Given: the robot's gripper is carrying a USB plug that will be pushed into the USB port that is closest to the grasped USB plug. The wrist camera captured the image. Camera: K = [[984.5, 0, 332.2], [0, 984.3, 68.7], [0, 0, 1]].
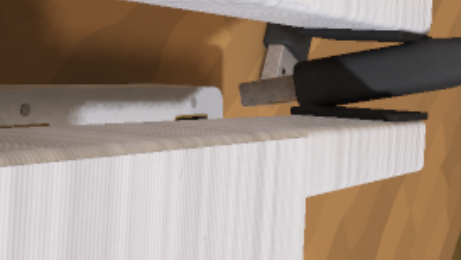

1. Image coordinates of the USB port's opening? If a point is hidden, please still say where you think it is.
[191, 128]
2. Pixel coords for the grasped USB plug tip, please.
[252, 95]
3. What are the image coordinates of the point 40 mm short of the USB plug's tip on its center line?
[445, 63]
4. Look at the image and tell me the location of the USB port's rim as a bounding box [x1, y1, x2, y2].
[174, 115, 206, 142]
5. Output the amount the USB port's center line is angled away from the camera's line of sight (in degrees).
60°
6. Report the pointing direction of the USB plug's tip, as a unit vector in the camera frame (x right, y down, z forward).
[-0.93, 0.16, 0.34]
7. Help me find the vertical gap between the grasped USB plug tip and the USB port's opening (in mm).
13.9 mm
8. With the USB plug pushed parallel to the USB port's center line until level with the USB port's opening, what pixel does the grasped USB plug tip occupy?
[192, 91]
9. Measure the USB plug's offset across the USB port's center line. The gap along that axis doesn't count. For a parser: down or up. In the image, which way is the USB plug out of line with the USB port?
up
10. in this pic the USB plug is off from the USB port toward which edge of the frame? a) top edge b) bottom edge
a
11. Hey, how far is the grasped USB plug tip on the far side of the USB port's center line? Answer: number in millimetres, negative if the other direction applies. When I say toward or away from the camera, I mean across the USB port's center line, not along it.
-0.7
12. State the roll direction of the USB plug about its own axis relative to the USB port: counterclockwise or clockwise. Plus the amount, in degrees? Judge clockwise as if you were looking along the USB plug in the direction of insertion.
Clockwise, 1°
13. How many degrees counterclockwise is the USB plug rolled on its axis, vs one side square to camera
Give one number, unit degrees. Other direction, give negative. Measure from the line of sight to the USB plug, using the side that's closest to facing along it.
-4
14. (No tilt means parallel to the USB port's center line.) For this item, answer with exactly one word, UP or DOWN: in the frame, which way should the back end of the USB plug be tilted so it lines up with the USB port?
DOWN
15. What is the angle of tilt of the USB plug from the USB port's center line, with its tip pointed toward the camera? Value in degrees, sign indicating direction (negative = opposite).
1
